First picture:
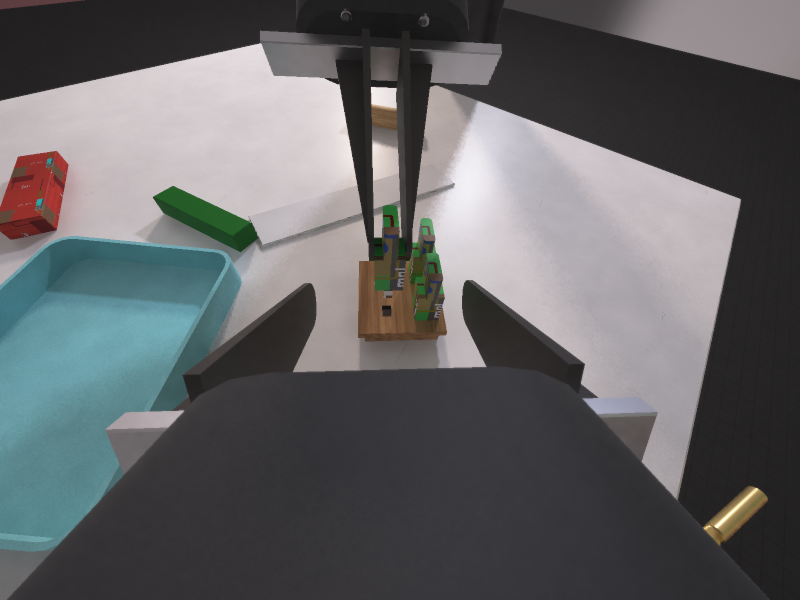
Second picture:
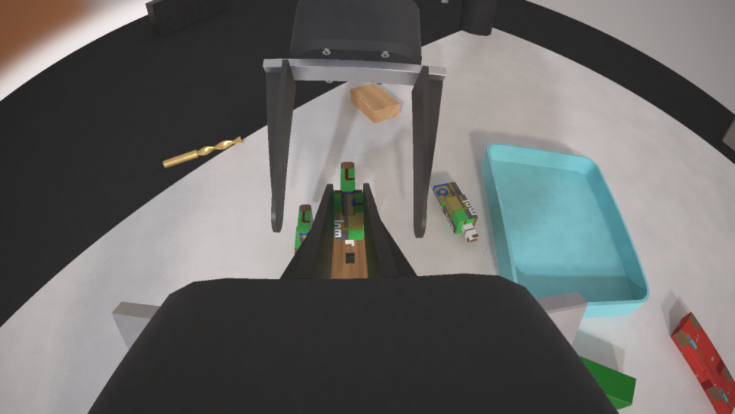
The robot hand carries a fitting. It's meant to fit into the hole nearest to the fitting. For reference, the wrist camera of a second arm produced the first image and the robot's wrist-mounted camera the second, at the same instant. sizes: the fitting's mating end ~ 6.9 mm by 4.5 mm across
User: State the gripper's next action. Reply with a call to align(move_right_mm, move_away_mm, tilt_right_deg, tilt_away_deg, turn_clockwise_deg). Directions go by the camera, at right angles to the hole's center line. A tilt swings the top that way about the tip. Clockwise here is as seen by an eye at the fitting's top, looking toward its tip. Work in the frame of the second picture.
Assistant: align(0.0, 0.0, 0, 0, 0)
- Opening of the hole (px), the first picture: (386, 310)
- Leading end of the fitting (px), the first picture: (387, 293)
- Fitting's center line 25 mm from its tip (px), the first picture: (389, 261)
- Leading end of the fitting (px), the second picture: (349, 241)
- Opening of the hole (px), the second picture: (350, 257)
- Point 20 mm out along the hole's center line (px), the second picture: (349, 238)
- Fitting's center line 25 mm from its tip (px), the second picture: (348, 212)
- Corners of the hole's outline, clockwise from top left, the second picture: (346, 252), (354, 252), (354, 263), (346, 263)
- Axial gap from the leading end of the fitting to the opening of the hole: 17 mm
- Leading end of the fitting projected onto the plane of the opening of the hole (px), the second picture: (350, 257)
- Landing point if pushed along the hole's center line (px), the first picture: (386, 310)
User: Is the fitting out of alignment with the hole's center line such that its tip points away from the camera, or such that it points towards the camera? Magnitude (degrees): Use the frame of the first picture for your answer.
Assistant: 0°
